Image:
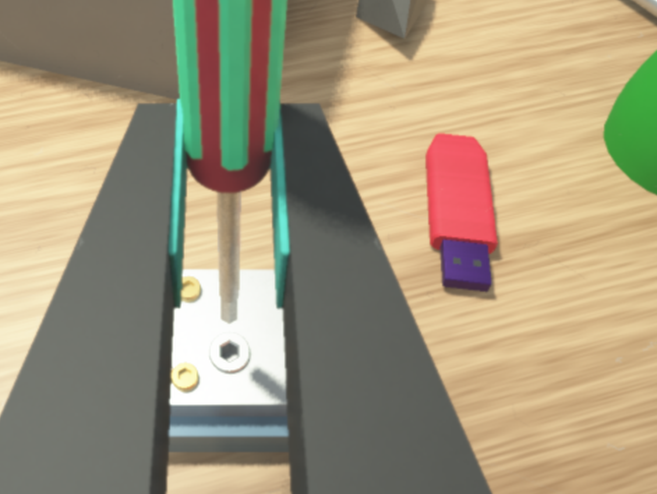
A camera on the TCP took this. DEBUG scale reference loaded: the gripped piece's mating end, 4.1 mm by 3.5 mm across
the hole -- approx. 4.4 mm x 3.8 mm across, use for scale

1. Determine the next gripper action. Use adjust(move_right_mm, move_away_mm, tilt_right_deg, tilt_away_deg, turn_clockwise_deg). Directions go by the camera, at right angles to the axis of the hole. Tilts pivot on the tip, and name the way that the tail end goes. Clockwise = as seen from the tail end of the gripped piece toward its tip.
adjust(0.1, 0.1, 0, 0, 0)
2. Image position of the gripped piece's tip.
(229, 315)
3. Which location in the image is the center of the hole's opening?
(229, 351)
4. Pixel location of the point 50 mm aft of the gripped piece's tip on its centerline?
(228, 175)
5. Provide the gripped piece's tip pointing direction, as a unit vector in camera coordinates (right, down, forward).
[0.00, 0.69, 0.73]
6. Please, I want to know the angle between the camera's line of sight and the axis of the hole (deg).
23°
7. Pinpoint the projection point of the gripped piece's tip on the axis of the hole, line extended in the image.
(229, 315)
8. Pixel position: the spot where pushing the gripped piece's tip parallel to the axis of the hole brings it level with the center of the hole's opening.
(229, 351)
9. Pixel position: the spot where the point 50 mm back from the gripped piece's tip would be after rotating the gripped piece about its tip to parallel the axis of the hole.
(229, 175)
